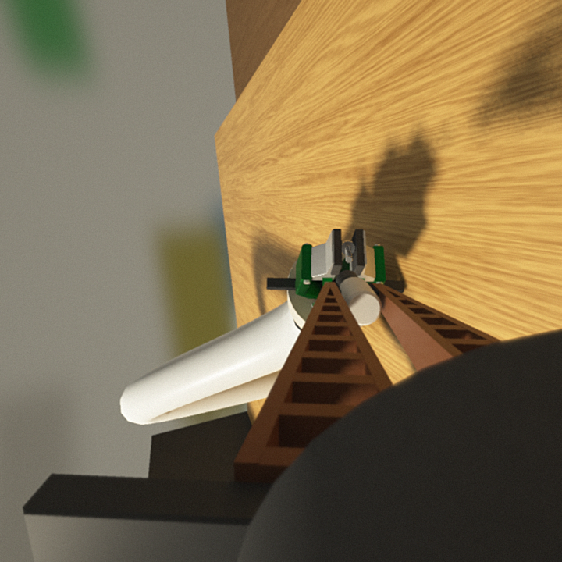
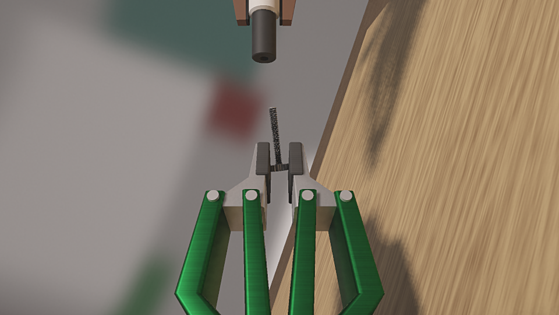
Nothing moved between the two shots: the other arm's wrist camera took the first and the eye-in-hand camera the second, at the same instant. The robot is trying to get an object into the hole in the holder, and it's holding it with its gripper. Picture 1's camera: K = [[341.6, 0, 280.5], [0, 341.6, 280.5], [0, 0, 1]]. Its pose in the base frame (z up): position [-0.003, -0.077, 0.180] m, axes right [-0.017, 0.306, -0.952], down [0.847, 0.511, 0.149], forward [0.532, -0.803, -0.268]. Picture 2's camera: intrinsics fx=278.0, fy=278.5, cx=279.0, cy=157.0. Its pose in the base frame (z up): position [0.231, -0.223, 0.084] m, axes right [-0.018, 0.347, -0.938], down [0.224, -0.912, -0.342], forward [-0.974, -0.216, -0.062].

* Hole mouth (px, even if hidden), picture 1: (347, 280)
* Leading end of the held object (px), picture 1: (349, 259)
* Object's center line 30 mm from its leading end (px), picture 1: (347, 247)
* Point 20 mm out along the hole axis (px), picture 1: (342, 272)
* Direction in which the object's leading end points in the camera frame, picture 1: [-0.16, 0.33, -0.93]
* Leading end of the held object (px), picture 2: (272, 107)
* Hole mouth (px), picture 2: (264, 58)
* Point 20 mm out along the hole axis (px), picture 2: (263, 100)
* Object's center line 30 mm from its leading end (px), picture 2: (279, 168)
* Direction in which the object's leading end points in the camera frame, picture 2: [-0.12, -0.99, -0.01]
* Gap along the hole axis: 22 mm
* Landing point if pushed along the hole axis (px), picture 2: (272, 64)
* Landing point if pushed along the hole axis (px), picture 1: (355, 267)
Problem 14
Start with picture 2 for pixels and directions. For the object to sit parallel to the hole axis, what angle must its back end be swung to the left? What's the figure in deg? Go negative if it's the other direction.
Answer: 6.8
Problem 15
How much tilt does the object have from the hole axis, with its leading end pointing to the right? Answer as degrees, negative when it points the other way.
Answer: -6.8
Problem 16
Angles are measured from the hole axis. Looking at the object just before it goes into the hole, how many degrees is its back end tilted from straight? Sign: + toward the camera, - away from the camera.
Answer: -4.7°
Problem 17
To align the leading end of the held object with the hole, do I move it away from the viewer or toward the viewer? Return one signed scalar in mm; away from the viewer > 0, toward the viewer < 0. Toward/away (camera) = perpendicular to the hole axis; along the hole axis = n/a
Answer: -7
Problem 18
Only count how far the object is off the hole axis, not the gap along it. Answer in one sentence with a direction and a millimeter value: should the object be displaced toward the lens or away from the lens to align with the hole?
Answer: It should be displaced 7 mm toward the lens.
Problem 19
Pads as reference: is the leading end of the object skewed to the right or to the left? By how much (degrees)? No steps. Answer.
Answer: Left, 6.6 deg
